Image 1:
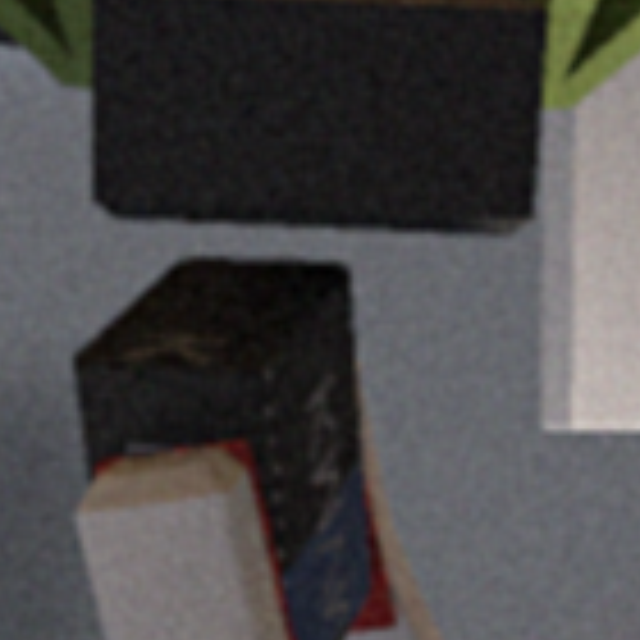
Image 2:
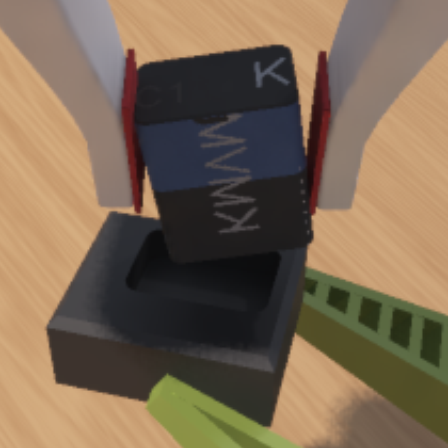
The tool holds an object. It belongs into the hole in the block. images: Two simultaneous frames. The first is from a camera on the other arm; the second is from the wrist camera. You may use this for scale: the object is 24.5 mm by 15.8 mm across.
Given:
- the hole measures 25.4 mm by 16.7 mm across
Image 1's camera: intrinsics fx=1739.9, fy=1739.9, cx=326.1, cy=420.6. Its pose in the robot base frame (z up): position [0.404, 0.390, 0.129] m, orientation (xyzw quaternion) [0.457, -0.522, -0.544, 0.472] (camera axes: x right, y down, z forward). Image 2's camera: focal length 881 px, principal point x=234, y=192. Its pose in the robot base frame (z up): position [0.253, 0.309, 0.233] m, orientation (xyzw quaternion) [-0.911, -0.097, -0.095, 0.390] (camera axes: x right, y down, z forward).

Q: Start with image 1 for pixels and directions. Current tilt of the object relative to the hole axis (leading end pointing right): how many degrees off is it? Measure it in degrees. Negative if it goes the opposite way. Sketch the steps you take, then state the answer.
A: Leading end at x=218, y=307
10 mm back along its center line: x=229, y=424
If it were straight, that would be at x=215, y=429
The difference has a component of 14.4 px right
At about 12.53 px/mm, that's 14.4 / 12.53 = 1.1 mm
Its rear end leans asin(1.1 / 10) = 6° that way, so its leading end points left
Answer: -6

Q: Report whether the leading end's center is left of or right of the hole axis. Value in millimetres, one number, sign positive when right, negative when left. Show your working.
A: Leading end at x=218, y=307, hole at x=275, y=192
Gap along the axis ≈ 8.3 mm
Pushed straight in, it lands at x=221, y=201
Its miss has a component of 53.4 px left
Scale that way ≈ 12.83 px/mm
Offset = 53.4 / 12.83 = 4.2 mm
Answer: -4.2

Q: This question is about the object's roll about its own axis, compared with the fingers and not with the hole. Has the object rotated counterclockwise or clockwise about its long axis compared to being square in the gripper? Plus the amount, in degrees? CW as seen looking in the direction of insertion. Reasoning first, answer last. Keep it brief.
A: Across its leading end, its midline runs from x=129, y=303 to x=310, y=310
Square in the fingers, that would run from x=127, y=305 to x=311, y=309
So it's rolled about 3° counterclockwise
Answer: 3° counterclockwise

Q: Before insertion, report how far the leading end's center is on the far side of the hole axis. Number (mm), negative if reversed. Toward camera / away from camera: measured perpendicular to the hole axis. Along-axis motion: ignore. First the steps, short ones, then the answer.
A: Image 1: leading end at x=218, y=307, hole at x=275, y=192
Image 2: leading end at x=239, y=223, hole at x=204, y=268
Let g be the gap along the axis, d the offset away from image 1's camera, and s the offset to the right in image 1
s ≈ -4.2 mm
In image 1 it looks 9.0 mm out along the axis: 0.99 g - 0.16 d = 9.0
In image 2 it looks 6.2 mm across the axis (right is positive): -0.95 d - 0.3 s = 6.2
Solving: g = 8.3 mm, d = -5.2 mm
Answer: -5.2

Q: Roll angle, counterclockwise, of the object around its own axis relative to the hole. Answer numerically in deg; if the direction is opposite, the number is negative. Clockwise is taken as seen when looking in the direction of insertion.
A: 16

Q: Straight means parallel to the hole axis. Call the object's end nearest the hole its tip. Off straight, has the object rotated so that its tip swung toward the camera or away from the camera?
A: Toward the camera

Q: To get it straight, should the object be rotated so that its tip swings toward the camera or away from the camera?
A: Away from the camera
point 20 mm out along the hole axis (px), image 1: x=266, y=432
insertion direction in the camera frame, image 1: [0.05, -0.96, -0.29]
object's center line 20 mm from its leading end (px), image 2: x=223, y=135
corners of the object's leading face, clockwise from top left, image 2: x=172, y=203, x=303, y=185, x=312, y=246, x=172, y=264
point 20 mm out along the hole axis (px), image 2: x=203, y=179
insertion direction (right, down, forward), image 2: [-0.01, 0.78, 0.62]
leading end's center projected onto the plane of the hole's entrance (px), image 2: x=238, y=259
